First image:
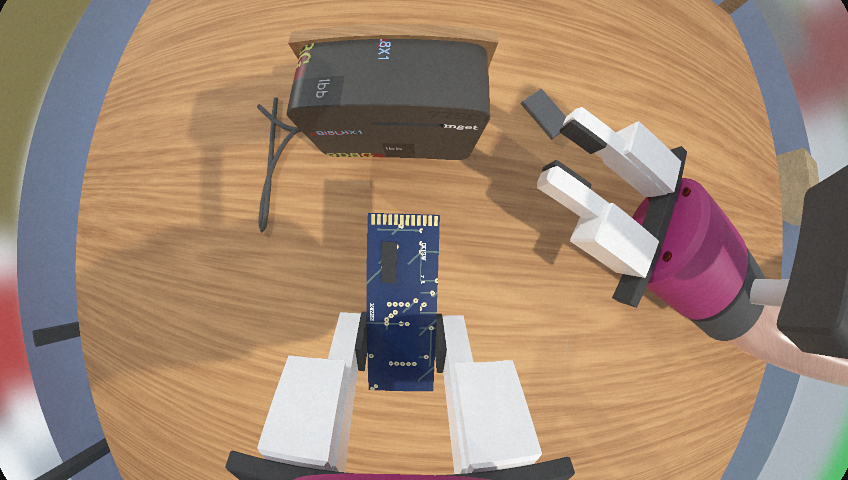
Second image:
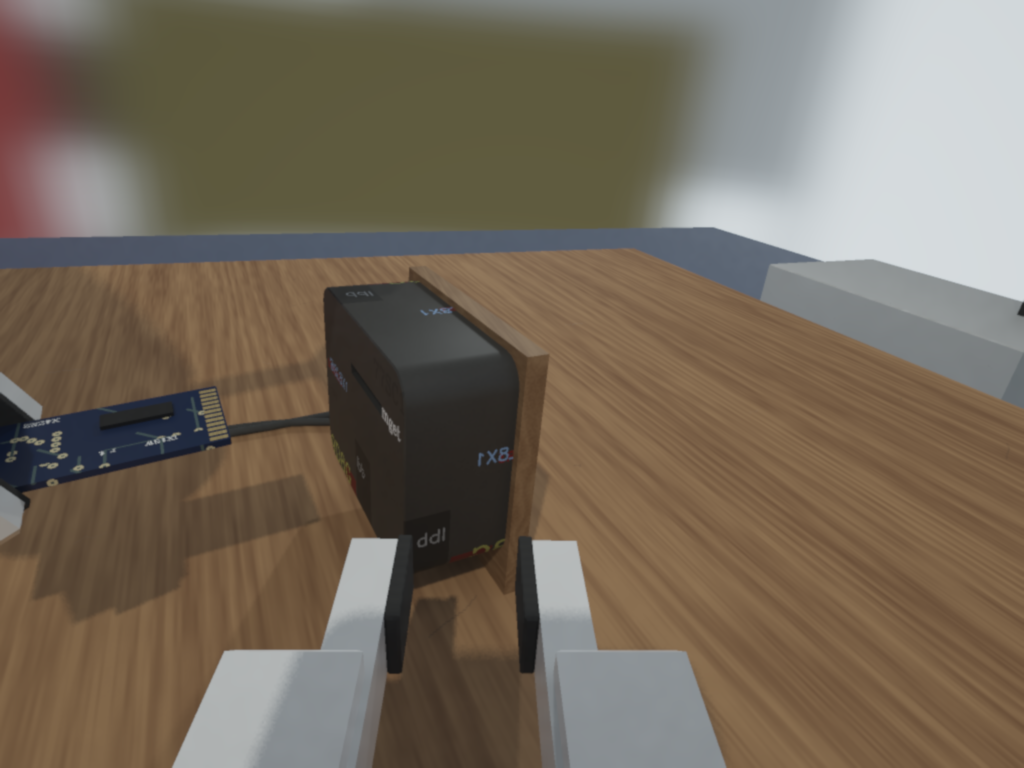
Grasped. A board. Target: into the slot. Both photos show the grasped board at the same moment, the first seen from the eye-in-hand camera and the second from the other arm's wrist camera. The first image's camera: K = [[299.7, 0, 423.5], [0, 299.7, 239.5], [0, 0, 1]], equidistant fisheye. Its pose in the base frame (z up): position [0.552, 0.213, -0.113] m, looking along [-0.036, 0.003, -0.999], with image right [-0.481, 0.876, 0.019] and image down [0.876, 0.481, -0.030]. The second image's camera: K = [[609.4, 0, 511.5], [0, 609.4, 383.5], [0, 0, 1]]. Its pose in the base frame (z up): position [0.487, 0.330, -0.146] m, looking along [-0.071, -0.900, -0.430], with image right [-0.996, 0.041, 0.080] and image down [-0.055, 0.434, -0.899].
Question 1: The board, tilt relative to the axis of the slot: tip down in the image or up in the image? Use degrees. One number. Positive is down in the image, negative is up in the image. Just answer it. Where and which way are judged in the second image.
-4
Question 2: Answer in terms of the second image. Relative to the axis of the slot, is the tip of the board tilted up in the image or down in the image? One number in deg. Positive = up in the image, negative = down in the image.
4
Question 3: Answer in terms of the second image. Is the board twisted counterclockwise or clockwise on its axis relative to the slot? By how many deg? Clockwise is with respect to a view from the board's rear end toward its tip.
clockwise, 2°
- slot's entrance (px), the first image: (407, 124)
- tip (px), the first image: (403, 213)
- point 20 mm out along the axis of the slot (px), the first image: (404, 175)
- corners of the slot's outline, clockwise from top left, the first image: (370, 121), (443, 124), (442, 127), (371, 125)
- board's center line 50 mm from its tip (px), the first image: (401, 349)
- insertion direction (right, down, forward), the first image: [0.04, -1.00, 0.03]
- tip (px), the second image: (223, 413)
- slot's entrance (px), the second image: (365, 387)
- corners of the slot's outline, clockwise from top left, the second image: (351, 362), (381, 405), (381, 416), (351, 372)
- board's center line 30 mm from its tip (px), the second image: (69, 445)
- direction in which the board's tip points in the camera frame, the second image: [0.87, -0.20, 0.45]
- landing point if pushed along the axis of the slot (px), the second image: (366, 391)
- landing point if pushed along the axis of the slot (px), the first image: (408, 125)
